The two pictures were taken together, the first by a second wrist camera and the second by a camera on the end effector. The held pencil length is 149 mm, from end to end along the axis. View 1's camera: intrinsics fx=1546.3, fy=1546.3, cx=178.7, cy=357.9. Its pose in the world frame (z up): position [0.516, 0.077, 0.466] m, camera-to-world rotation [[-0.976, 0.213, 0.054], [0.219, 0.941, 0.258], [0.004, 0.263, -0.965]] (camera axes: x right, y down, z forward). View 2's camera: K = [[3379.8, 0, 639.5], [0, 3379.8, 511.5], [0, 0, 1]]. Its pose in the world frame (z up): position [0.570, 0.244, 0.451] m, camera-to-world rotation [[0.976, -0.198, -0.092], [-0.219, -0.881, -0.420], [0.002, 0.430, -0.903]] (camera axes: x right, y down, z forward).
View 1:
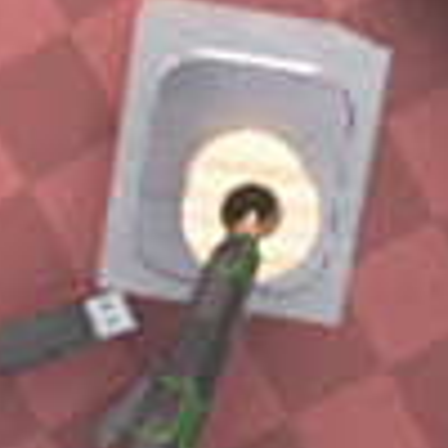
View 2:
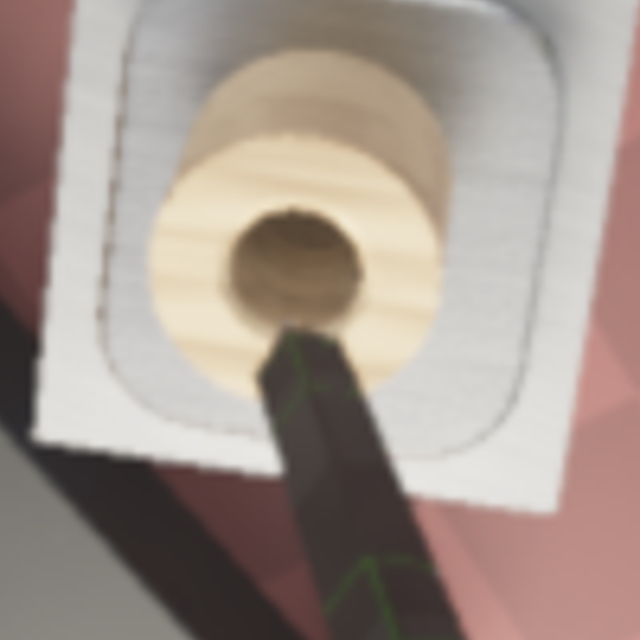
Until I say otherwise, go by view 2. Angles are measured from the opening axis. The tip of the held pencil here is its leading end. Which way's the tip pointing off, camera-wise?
Away from the camera.

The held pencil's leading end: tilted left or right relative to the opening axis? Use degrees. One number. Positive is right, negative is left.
-7.6

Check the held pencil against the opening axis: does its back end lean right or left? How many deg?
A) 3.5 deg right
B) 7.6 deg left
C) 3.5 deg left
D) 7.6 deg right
D

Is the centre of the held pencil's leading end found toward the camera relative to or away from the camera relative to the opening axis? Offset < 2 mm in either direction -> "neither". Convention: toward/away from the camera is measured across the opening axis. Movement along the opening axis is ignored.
neither

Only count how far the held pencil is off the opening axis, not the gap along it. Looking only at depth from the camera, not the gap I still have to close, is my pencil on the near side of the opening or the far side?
It's on the far side.
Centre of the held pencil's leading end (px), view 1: x=253, y=216
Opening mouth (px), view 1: x=250, y=215
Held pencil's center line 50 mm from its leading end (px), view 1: x=215, y=308
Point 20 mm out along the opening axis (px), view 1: x=255, y=233
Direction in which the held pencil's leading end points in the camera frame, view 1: [0.17, -0.40, 0.90]
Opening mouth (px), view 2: x=294, y=274
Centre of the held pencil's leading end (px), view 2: x=287, y=323
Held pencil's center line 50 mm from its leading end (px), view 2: x=338, y=466
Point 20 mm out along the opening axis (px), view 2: x=275, y=354
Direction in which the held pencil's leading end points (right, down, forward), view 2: [-0.18, -0.28, 0.94]
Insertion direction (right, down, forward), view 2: [0.00, -0.43, 0.90]
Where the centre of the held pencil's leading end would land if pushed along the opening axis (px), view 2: x=295, y=288
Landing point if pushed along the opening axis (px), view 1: x=250, y=208

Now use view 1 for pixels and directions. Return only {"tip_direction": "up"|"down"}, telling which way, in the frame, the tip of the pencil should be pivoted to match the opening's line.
{"tip_direction": "down"}
